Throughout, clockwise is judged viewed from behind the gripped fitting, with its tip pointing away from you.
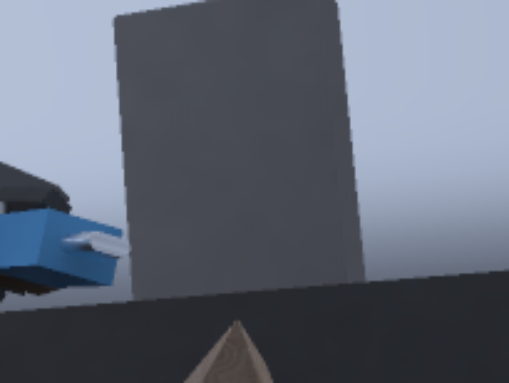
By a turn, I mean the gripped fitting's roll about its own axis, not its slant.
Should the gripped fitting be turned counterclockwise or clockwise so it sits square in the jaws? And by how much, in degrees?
Counterclockwise, 27 degrees
